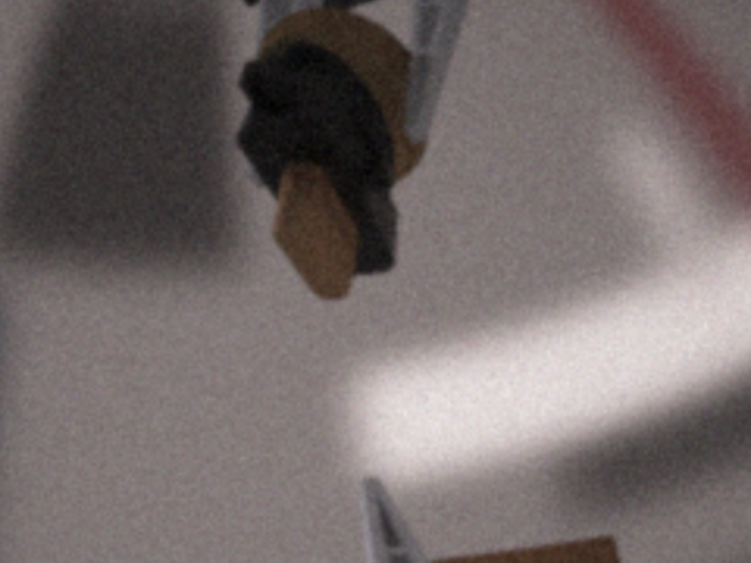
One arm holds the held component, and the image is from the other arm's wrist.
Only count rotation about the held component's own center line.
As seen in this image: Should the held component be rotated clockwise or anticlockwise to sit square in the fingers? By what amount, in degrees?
Anticlockwise, 8 degrees
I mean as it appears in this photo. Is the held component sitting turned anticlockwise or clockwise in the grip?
Clockwise
